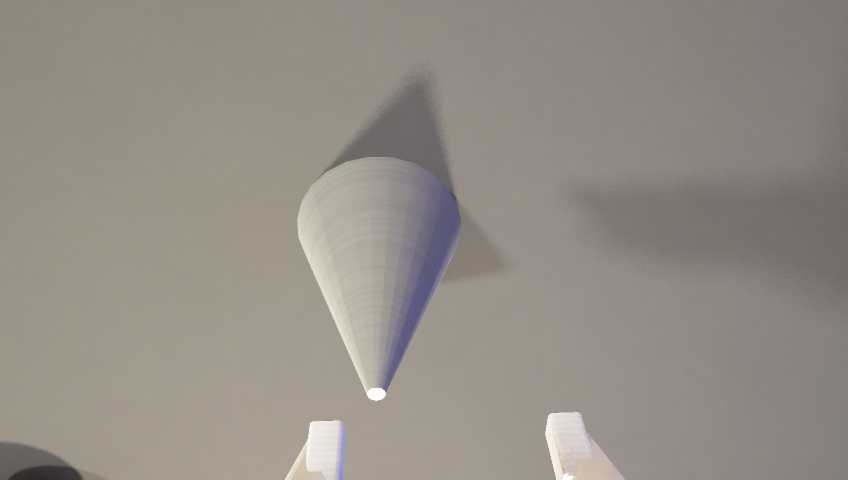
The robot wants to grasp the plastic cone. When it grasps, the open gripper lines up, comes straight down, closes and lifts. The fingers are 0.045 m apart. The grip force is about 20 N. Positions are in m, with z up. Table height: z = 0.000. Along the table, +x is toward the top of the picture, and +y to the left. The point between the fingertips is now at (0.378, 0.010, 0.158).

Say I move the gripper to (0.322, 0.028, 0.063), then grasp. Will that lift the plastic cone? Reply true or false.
true

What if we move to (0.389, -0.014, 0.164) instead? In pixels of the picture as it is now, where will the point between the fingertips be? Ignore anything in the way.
(564, 412)

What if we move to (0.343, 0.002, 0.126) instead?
(463, 416)

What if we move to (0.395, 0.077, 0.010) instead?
(250, 101)

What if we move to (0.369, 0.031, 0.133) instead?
(358, 375)

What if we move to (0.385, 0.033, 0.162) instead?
(341, 422)

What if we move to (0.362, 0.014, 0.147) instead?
(427, 433)
